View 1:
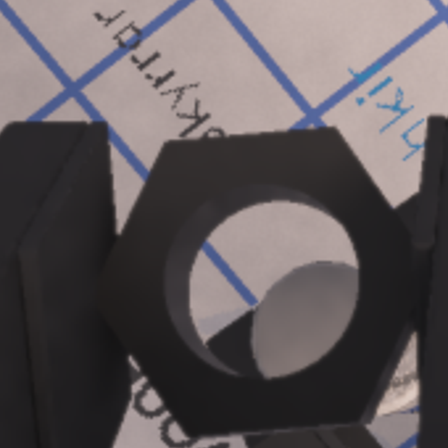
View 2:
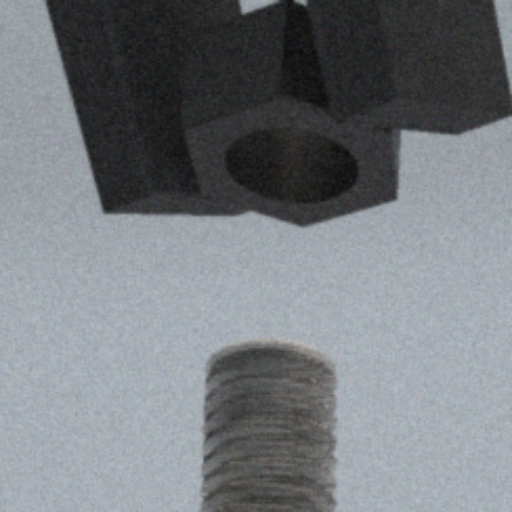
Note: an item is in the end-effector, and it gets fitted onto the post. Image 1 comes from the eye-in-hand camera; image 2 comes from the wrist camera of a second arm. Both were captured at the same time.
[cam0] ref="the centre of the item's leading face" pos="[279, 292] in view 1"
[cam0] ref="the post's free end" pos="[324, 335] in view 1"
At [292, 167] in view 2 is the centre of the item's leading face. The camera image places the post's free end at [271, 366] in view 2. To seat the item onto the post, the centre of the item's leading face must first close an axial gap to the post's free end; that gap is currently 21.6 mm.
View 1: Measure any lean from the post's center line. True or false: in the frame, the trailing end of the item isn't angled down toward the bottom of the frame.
True
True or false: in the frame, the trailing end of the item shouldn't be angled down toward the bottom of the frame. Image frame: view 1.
False
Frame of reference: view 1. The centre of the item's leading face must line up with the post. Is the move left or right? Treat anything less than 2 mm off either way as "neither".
neither
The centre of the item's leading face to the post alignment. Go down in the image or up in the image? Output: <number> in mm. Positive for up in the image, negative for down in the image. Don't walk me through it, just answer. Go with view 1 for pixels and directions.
-2.4
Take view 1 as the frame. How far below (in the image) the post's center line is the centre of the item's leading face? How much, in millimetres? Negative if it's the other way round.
-2.4
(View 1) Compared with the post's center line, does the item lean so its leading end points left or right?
Left
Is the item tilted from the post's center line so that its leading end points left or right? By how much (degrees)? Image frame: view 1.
Left, 2°
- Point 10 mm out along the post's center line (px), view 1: [306, 331]
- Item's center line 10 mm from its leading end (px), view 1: [261, 281]
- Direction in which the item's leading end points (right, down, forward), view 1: [0.01, 0.10, 0.99]
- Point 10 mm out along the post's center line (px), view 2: [273, 266]
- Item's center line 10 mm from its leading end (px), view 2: [298, 75]
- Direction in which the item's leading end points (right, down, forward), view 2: [-0.03, 0.95, -0.30]
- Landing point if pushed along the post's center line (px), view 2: [288, 377]
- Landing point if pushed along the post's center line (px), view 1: [322, 304]
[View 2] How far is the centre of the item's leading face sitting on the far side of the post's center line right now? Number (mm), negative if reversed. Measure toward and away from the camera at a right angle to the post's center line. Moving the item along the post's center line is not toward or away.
+1.9
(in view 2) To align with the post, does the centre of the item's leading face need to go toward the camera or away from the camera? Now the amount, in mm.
Toward, 1.9 mm
